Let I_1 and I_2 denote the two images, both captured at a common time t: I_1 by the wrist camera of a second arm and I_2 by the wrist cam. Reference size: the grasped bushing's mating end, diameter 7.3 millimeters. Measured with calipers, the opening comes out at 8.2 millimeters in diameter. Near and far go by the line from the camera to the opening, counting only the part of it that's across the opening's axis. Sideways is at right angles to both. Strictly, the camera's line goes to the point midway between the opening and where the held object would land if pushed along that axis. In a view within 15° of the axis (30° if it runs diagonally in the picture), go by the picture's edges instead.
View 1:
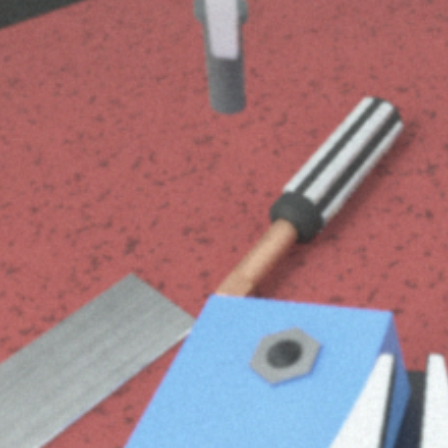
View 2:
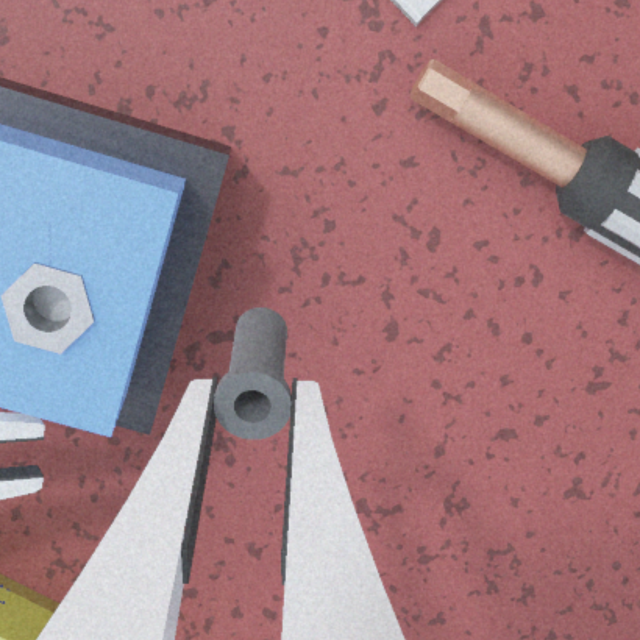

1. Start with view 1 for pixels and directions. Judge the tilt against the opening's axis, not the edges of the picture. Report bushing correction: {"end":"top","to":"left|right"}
{"end":"top","to":"left"}

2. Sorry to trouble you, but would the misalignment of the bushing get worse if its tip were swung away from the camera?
Yes

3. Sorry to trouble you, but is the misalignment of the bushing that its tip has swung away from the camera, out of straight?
Yes

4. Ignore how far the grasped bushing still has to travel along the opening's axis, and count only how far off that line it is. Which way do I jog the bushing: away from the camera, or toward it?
toward

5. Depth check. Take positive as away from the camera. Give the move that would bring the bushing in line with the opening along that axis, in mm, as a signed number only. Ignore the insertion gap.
-35.6
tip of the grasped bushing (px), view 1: (228, 103)
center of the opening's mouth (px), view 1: (284, 353)
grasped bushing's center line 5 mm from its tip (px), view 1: (226, 82)
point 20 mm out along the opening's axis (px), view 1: (257, 289)
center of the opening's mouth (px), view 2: (47, 309)
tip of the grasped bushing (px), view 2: (261, 330)
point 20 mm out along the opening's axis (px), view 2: (28, 332)
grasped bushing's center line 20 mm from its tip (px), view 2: (253, 400)
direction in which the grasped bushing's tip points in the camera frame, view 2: [0.02, -0.47, 0.88]
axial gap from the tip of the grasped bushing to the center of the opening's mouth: 39.2 mm
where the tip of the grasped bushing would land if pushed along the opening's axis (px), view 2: (258, 285)
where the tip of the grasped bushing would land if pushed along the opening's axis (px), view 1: (278, 243)

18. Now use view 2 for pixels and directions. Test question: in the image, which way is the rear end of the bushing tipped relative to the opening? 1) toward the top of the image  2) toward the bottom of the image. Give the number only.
2
